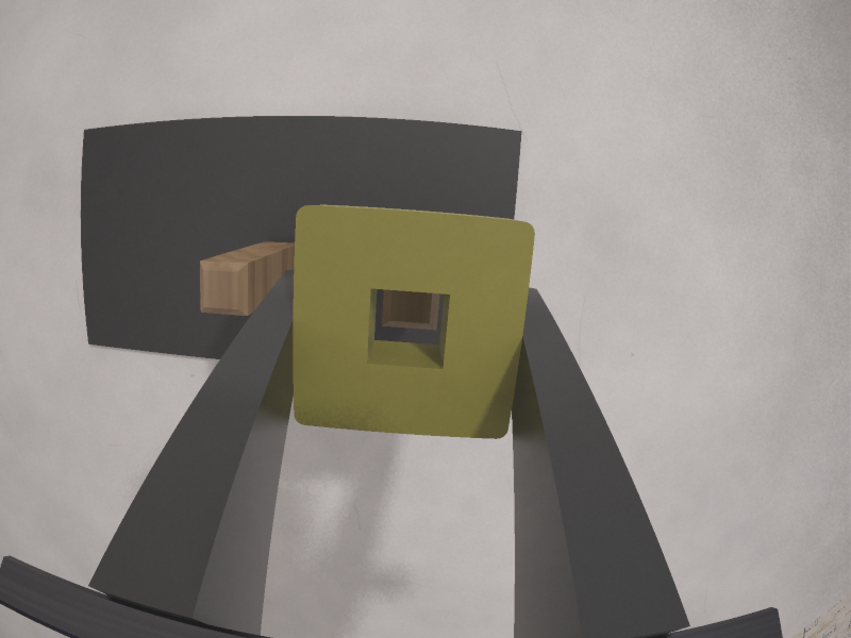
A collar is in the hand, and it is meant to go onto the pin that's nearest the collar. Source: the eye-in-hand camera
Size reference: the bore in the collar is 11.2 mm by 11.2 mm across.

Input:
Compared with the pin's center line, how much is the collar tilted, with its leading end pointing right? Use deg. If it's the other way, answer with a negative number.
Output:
0
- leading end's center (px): (409, 310)
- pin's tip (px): (411, 302)
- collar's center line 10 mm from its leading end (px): (407, 326)
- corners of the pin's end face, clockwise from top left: (392, 281), (432, 284), (429, 323), (389, 320)
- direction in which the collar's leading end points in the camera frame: [-0.01, -0.25, 0.97]

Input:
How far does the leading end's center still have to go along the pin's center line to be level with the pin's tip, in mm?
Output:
Hard to tell from nearly end-on: probably 0 to 10 mm. A side view would help.
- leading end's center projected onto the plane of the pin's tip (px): (409, 302)
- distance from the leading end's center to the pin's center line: 0 mm
